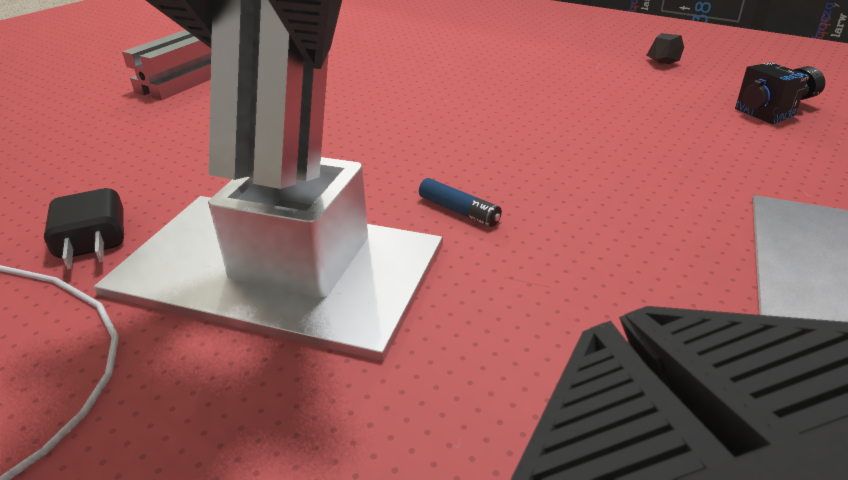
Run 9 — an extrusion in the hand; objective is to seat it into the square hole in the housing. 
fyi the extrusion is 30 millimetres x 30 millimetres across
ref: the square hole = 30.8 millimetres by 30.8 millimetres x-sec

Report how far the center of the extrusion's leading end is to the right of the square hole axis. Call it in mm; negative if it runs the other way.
-8

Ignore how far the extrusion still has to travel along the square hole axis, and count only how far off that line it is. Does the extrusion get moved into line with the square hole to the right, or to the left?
right

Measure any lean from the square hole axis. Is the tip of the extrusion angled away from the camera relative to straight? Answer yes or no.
no

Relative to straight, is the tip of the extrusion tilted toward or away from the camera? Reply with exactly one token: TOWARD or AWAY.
TOWARD

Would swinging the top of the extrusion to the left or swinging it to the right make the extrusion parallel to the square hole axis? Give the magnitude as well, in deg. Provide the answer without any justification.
left, 13 deg

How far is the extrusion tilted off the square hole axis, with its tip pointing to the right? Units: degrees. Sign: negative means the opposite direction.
-13

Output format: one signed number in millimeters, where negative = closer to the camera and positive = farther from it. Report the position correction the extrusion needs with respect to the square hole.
8

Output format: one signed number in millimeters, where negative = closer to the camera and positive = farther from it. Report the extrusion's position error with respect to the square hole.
-8

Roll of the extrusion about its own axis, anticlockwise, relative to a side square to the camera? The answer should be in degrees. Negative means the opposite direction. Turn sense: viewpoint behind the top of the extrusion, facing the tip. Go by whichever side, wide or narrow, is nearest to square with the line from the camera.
-31
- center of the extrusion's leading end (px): (266, 176)
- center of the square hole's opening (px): (288, 182)
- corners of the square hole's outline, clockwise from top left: (234, 195), (273, 160), (338, 169), (304, 207)
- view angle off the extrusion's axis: 78 deg
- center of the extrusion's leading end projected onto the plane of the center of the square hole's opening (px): (269, 195)
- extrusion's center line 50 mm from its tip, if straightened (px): (241, 46)
